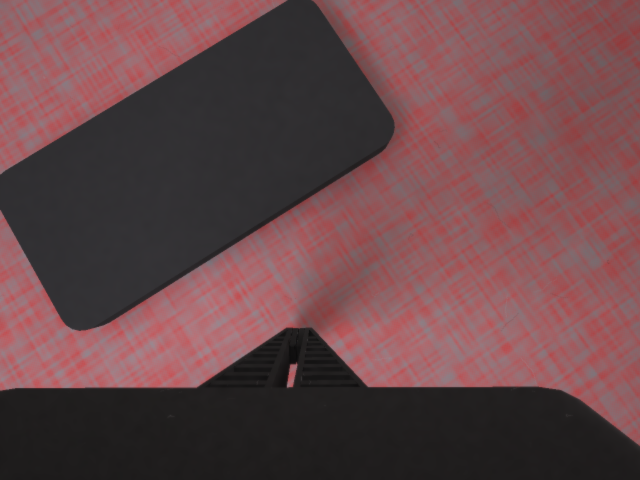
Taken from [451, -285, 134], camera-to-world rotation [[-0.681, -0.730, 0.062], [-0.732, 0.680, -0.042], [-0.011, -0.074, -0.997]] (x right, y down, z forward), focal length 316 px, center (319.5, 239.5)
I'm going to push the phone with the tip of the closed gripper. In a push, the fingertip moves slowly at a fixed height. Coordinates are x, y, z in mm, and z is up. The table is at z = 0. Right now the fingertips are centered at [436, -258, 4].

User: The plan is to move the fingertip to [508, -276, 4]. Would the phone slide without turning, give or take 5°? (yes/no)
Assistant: yes

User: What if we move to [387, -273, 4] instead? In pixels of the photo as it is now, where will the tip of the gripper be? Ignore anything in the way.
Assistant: [410, 401]

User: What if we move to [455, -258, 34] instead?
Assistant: [249, 311]

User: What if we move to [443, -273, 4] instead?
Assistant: [313, 296]

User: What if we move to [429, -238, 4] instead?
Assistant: [275, 383]
